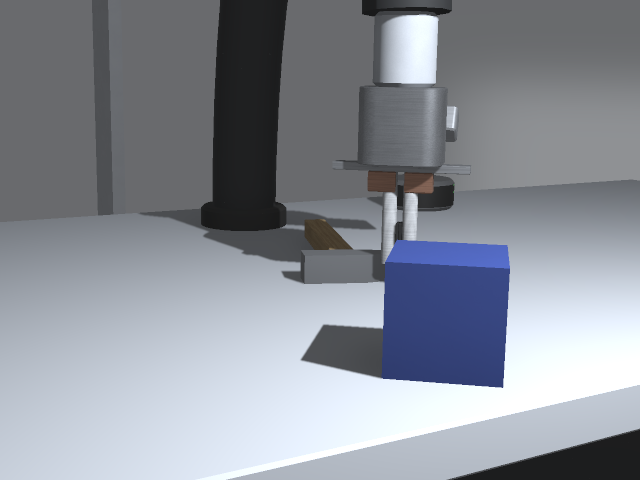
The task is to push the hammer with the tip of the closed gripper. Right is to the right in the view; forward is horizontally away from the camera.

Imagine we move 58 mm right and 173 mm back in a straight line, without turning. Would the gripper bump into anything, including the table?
Yes.
